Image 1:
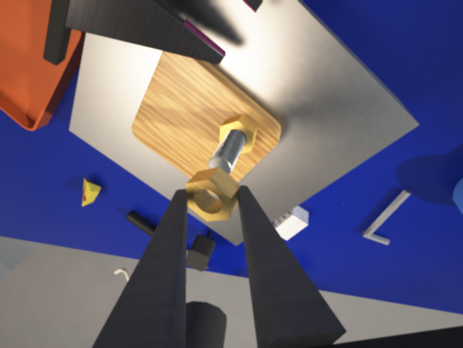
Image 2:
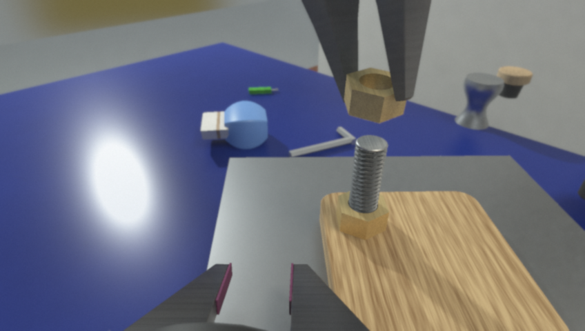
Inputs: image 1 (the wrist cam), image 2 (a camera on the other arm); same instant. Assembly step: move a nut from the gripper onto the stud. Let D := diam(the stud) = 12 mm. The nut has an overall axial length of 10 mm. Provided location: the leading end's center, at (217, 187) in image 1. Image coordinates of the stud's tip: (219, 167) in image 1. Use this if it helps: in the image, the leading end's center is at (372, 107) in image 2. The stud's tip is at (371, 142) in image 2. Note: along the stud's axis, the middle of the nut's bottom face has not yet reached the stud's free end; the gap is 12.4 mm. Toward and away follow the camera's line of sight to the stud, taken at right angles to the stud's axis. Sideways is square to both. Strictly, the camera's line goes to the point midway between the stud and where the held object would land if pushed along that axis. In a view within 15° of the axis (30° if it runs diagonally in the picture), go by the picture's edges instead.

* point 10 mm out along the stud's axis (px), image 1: (212, 180)
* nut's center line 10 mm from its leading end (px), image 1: (207, 201)
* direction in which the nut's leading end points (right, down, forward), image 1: [0.34, -0.52, 0.78]
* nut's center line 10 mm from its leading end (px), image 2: (376, 81)
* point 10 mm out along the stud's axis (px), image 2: (375, 117)
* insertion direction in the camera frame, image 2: [-0.01, 0.84, 0.55]
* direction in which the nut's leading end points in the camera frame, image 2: [-0.01, 0.77, 0.63]
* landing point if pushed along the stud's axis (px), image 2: (368, 137)
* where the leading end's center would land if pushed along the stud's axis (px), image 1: (226, 171)
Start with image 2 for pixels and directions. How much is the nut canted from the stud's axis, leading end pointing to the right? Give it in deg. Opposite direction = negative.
-2
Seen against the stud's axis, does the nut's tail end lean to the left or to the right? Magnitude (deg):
right, 2 deg
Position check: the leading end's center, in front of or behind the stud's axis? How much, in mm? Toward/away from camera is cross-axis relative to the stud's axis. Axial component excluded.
behind, 3.5 mm
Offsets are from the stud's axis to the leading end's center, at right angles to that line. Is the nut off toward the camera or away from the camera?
away from the camera
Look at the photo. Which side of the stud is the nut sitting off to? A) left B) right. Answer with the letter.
A
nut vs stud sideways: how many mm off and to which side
1.5 mm, left
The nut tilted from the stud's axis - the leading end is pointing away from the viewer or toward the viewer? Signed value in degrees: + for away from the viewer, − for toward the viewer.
6
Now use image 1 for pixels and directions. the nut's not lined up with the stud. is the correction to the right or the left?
to the left
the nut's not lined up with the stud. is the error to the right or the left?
to the right
